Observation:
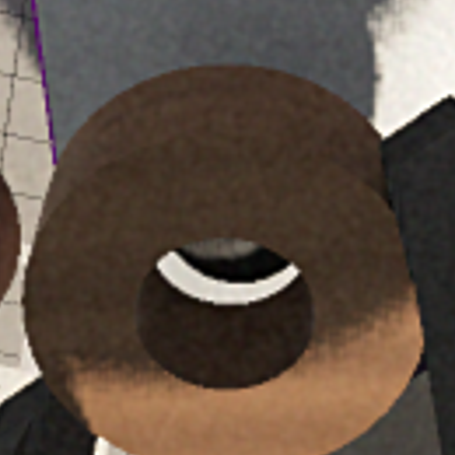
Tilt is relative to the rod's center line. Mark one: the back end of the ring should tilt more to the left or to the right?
left

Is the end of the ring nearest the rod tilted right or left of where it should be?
left

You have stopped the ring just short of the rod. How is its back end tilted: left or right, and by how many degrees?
Right, 6.5°

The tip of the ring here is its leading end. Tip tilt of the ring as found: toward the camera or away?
As found, the tip is tilted 7.0° toward the camera.

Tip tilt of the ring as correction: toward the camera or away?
As correction, the tip should be tilted 7.0° away from the camera.
